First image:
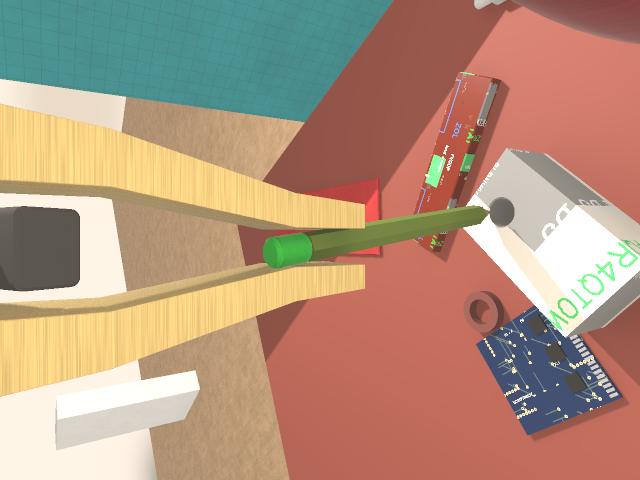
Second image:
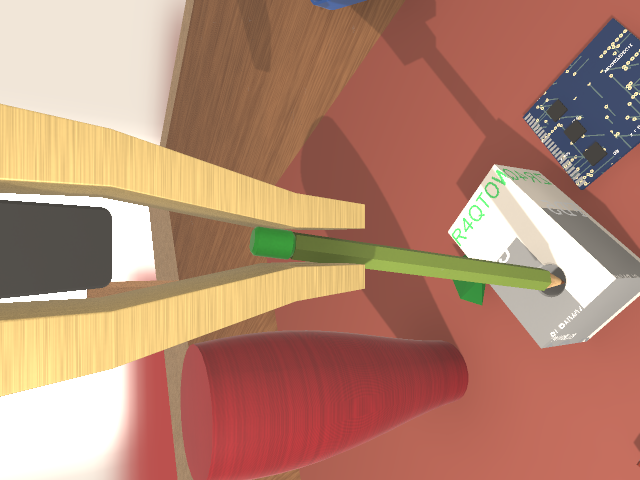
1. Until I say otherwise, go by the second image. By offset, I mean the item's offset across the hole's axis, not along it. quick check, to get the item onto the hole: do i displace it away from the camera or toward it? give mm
away from the camera, 5.6 mm
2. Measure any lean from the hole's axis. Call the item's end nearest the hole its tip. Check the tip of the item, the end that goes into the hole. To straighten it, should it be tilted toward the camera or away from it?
Away from it
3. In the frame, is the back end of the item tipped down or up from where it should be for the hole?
up
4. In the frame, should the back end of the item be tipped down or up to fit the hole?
down
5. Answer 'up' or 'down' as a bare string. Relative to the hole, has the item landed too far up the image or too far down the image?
down
